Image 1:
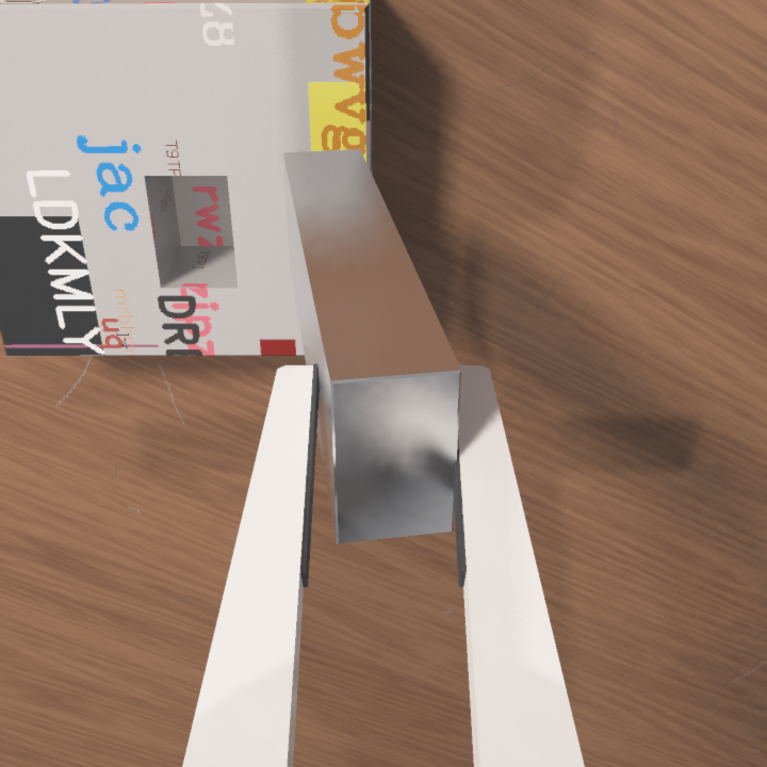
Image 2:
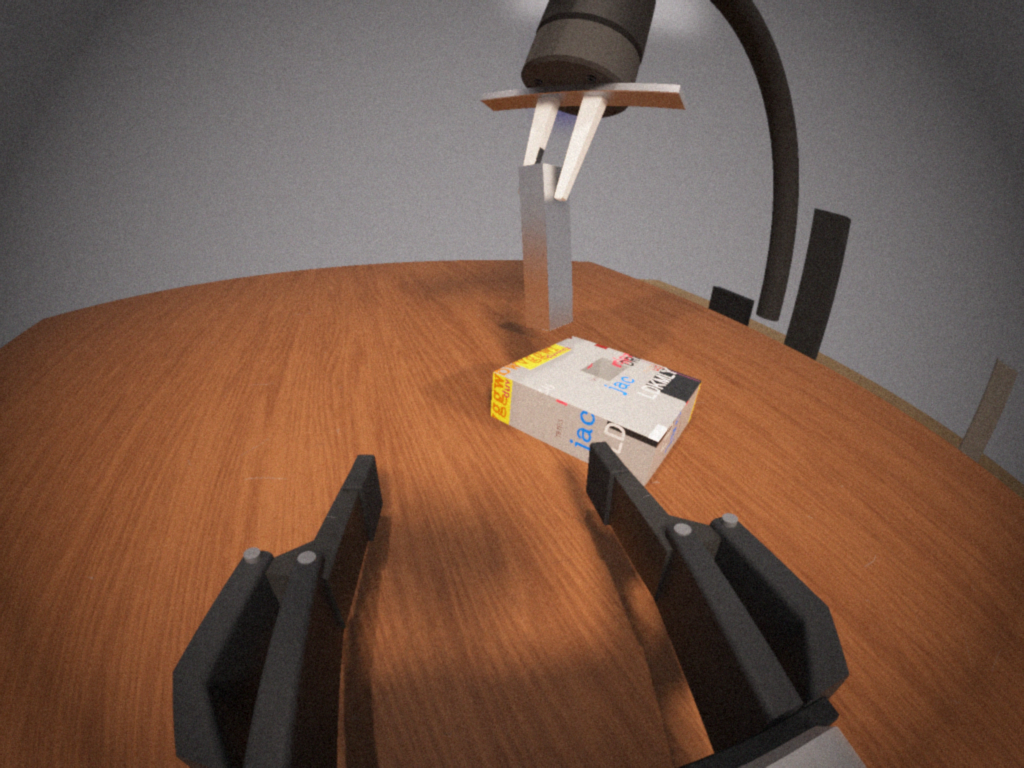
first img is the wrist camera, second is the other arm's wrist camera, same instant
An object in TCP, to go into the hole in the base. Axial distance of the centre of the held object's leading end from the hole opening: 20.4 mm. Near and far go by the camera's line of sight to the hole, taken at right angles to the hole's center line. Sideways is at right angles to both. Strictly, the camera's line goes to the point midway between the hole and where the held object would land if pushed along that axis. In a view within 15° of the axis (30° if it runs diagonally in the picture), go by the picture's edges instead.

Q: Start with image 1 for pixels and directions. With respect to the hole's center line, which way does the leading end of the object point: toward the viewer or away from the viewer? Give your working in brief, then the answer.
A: Leading end at [323, 209]
50 mm back along its center line: [355, 320]
If it were straight, that would be at [305, 323]
The difference has a component of 17.5 px toward the viewer
At about 5.6 px/mm, that's 17.5 / 5.6 = 3.1 mm
Its back end leans asin(3.1 / 50) = 4° that way, so its leading end points away from the viewer
Final answer: Away

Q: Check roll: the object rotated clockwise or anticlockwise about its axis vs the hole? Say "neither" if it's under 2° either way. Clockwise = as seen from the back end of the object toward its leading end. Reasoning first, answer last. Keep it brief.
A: Across its leading end, its midline runs from [286, 211] to [360, 207]
Matched to the hole, that would run from [286, 211] to [360, 207]
So it's rolled about 0°
Final answer: neither

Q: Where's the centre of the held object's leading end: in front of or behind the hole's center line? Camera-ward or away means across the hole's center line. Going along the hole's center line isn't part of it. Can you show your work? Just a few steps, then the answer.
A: Image 1: leading end at [323, 209], hole at [192, 233]
Image 2: leading end at [550, 324], hole at [605, 368]
Let g be the gap along the axis, d the offset away from image 1's camera, and s the offset to the right in image 1
s ≈ 25.2 mm
In image 1 it looks -16.4 mm out along the axis: 0.43 g + 0.9 d - 0.12 s = -16.4
In image 2 it looks 18.6 mm out along the axis: 0.92 g + 0.28 d + 0.27 s = 18.6
Solving: g = 20.3 mm, d = -24.6 mm
Final answer: In front

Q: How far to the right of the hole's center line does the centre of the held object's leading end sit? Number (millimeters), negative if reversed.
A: 25.2

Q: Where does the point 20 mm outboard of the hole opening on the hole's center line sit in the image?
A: [175, 269]

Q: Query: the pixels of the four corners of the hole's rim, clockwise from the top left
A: [144, 175], [227, 175], [238, 287], [160, 288]

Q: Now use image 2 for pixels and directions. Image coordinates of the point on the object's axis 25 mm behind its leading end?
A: [548, 280]

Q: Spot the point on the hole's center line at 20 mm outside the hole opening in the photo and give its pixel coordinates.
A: [611, 336]

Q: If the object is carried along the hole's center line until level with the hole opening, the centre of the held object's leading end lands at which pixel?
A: [546, 357]

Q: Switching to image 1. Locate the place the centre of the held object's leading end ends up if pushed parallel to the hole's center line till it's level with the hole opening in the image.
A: [328, 176]

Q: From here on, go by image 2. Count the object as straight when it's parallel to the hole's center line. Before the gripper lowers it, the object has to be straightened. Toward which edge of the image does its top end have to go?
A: Right

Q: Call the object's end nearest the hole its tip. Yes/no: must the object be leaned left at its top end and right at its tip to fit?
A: no
